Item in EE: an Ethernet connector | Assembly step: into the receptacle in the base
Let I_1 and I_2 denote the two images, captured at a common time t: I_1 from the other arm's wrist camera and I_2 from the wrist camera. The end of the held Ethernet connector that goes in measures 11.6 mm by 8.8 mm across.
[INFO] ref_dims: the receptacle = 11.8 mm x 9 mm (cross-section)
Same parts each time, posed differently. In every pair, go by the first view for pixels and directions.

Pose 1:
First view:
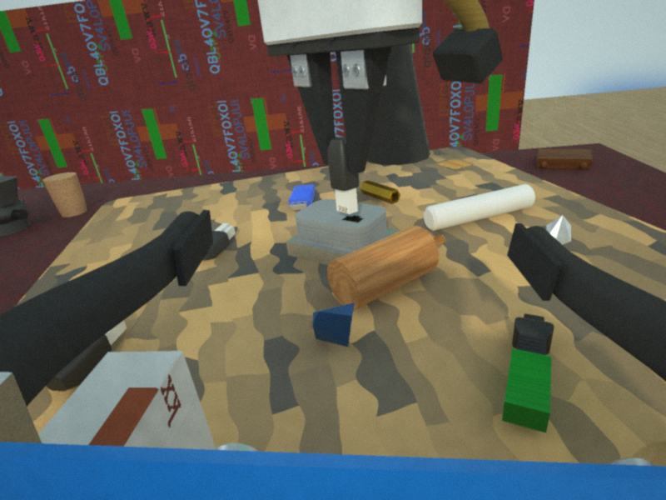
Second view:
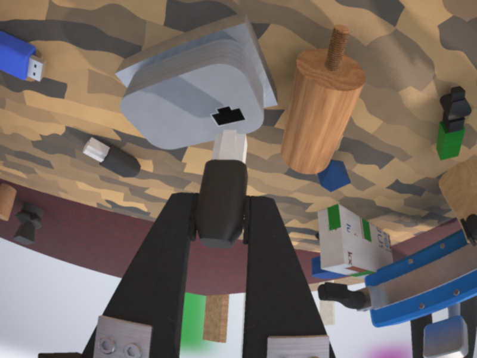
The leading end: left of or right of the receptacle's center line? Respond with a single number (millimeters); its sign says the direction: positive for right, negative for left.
-2.9

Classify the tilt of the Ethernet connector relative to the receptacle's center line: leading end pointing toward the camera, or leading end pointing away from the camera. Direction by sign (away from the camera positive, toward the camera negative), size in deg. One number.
-3

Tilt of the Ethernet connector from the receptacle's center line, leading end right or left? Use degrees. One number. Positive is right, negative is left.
0

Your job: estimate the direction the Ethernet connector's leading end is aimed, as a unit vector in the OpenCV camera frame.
[0.09, 0.91, 0.40]

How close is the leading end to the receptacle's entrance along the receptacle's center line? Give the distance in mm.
7.3 mm

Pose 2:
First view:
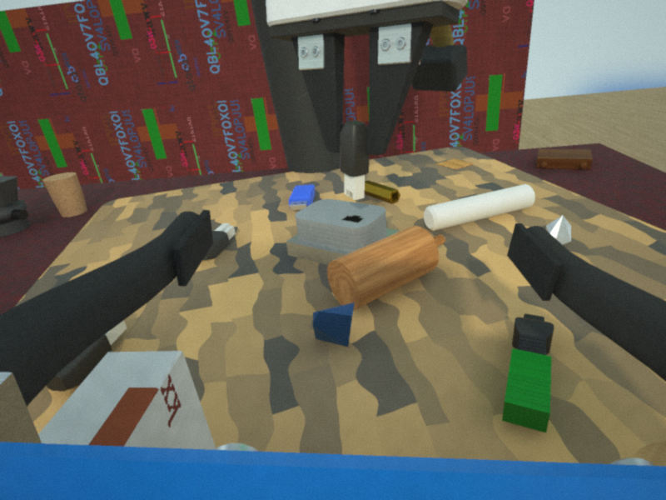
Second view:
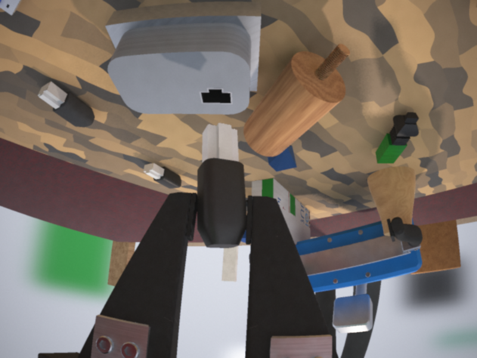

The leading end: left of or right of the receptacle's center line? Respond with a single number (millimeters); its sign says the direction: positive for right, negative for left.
2.0

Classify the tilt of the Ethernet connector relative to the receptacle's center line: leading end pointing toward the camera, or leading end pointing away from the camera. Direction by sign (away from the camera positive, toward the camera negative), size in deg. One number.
3

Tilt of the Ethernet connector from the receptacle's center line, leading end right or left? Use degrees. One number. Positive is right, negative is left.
-5

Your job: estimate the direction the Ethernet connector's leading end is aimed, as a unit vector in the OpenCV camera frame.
[0.01, 0.86, 0.50]

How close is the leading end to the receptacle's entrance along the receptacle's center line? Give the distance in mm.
15.7 mm

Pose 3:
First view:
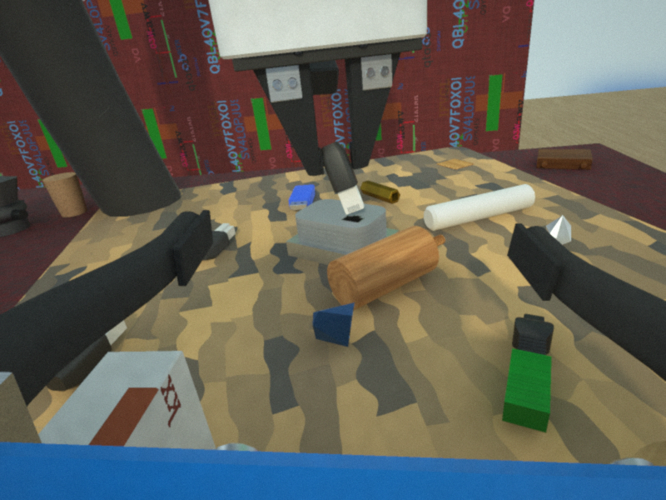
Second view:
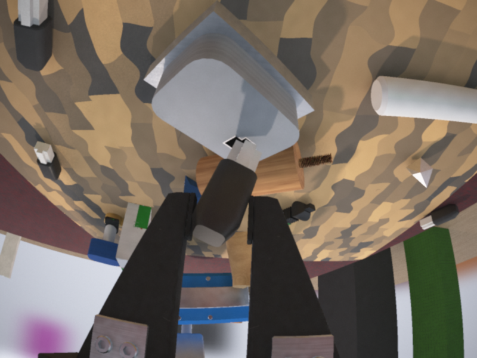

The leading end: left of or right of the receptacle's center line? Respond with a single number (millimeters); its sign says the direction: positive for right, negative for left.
2.1

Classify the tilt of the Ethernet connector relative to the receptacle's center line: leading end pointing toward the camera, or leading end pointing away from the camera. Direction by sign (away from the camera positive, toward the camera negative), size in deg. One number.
-11

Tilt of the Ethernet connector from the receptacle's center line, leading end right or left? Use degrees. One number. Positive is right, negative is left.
17

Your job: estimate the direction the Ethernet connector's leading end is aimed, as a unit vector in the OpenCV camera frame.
[0.37, 0.90, 0.24]

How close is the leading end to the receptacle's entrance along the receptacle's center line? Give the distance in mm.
4.3 mm

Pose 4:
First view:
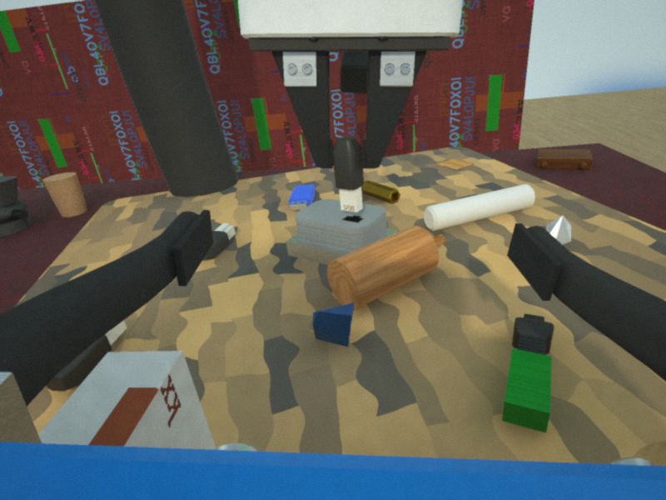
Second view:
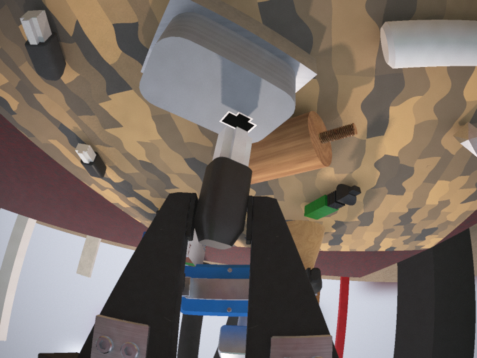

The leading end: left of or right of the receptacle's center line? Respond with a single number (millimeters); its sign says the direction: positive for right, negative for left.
0.0

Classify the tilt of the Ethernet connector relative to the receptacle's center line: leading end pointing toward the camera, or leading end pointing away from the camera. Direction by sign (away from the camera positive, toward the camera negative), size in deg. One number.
0

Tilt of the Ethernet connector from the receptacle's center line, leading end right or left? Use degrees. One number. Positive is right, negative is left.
0

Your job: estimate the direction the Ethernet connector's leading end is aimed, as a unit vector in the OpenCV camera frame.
[0.10, 0.89, 0.45]

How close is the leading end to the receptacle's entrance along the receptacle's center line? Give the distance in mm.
6.5 mm
